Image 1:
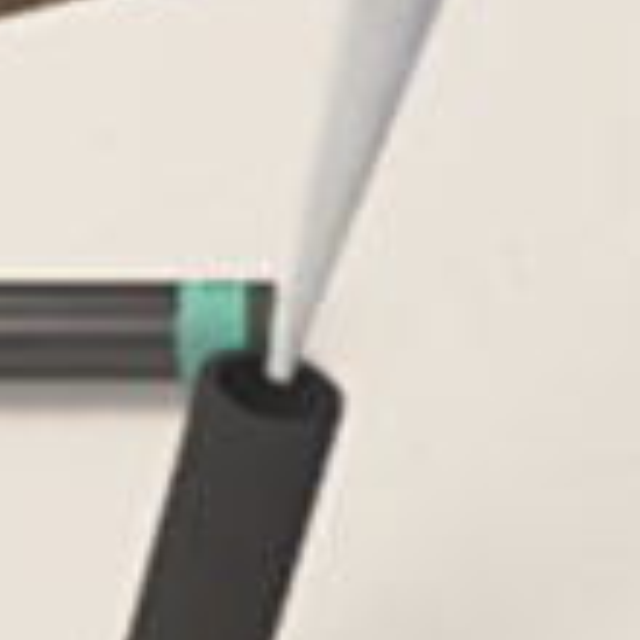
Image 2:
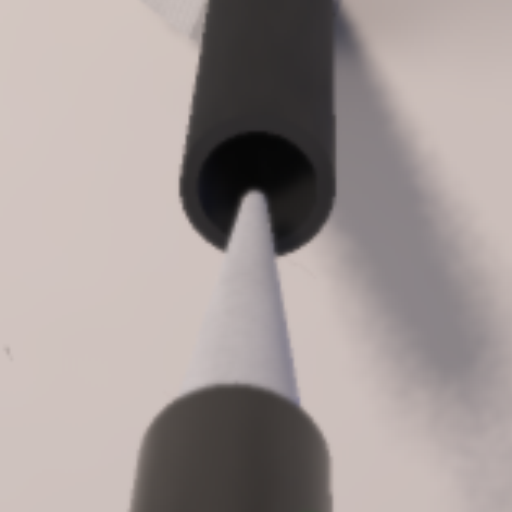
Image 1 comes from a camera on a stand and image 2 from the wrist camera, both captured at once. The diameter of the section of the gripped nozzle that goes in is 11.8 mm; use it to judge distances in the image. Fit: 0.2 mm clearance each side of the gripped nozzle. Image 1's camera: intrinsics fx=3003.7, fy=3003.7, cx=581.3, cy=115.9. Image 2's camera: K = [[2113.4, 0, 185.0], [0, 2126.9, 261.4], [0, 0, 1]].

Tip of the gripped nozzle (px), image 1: [280, 374]
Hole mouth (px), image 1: [272, 388]
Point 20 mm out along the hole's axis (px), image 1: [319, 224]
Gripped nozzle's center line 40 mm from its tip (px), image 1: [377, 36]
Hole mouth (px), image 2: [257, 187]
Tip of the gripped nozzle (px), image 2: [254, 202]
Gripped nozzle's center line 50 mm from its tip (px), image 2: [235, 449]
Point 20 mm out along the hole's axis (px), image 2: [251, 270]
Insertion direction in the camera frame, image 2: [0.06, -0.42, 0.91]
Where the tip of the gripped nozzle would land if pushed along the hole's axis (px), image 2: [255, 194]
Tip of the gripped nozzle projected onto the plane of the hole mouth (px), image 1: [274, 392]
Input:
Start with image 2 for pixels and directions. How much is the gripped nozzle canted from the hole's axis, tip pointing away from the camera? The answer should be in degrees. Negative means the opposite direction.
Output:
0
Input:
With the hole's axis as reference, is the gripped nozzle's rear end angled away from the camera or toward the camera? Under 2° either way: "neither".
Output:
neither
